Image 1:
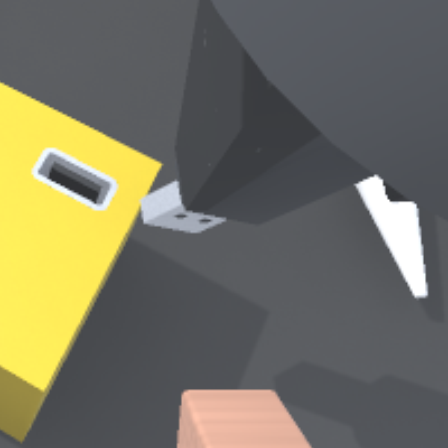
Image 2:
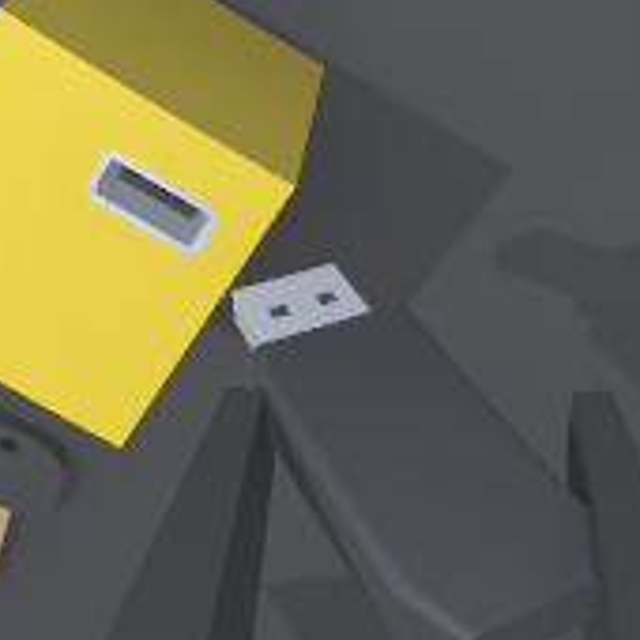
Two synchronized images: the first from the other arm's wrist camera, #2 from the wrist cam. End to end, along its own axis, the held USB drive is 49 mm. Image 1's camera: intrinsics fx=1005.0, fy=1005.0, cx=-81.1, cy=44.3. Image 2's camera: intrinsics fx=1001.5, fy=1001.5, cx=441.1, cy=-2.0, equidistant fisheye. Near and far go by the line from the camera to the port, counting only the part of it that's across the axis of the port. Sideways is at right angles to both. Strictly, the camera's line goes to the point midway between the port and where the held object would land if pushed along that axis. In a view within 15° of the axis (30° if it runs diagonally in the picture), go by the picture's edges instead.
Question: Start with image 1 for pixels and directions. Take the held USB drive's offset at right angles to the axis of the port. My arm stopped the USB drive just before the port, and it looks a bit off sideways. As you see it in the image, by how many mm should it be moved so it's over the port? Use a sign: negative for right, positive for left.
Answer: +17 mm

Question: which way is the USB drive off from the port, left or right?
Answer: right

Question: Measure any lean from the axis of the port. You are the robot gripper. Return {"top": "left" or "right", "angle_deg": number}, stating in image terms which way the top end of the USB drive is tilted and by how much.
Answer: {"top": "right", "angle_deg": 26}

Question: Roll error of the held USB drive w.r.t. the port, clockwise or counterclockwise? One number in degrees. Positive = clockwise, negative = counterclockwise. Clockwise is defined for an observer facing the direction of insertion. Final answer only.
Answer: -33

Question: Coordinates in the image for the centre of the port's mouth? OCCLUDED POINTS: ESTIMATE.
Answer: (74, 178)

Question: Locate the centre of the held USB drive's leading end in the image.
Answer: (167, 216)

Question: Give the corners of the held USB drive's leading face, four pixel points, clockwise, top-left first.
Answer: (138, 198), (192, 209), (196, 234), (142, 223)

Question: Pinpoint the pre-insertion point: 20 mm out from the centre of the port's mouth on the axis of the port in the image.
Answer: (91, 124)

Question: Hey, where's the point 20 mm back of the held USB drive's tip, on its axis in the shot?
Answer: (253, 175)

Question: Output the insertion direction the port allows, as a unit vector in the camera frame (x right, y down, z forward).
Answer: [-0.01, 0.56, 0.83]

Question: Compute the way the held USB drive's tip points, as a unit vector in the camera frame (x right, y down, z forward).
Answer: [-0.48, 0.45, 0.75]

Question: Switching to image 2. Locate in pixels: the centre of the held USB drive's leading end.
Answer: (284, 292)

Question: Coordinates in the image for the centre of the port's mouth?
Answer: (151, 203)

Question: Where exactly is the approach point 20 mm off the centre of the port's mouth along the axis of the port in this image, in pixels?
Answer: (102, 305)

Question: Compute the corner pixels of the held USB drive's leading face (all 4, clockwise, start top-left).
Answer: (230, 289), (333, 261), (335, 293), (234, 322)

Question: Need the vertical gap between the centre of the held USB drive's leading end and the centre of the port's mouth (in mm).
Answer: 3

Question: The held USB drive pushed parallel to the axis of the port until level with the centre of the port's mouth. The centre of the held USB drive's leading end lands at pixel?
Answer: (287, 277)

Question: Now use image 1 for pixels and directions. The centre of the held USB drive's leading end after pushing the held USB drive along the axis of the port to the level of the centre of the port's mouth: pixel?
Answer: (164, 223)

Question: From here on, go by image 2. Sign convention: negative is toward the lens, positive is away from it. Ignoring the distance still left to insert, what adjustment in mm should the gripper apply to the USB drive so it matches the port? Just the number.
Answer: -3

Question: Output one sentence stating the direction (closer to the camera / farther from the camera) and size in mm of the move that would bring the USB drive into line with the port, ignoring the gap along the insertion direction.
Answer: Move it 3 mm closer to the camera.

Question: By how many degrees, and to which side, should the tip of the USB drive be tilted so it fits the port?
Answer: 27° to the right

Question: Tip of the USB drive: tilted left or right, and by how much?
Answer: Left by 27°
